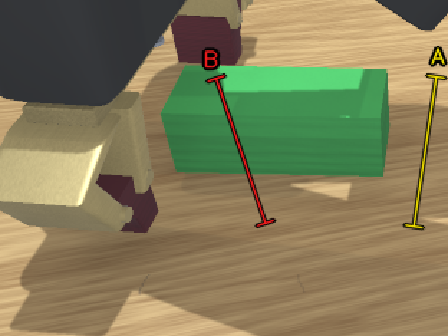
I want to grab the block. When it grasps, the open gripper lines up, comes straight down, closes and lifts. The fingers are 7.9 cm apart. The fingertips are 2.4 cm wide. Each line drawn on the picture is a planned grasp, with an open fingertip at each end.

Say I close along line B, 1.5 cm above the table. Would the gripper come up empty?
No.
